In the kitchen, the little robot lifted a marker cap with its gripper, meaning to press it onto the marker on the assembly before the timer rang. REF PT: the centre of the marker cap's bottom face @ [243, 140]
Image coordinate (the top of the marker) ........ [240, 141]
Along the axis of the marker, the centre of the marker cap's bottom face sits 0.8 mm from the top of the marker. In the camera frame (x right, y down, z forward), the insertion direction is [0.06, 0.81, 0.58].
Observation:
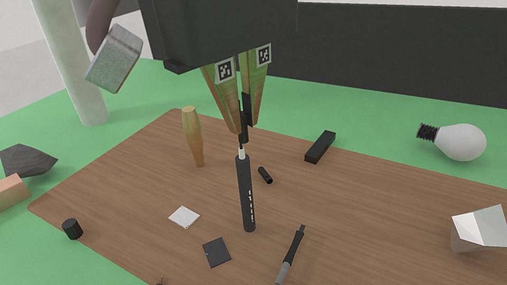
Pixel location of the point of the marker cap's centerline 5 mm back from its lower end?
[243, 136]
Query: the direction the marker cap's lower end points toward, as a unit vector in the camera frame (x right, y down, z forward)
[0.06, 0.81, 0.58]
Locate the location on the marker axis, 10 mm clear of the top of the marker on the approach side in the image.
[239, 133]
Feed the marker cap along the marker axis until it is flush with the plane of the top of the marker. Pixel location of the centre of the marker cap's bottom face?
[243, 141]
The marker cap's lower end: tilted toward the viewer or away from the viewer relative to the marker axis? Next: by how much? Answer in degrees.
Can't tell exactly from this view: probably between 9° toward and 19° away. A closer look or another angle would help.
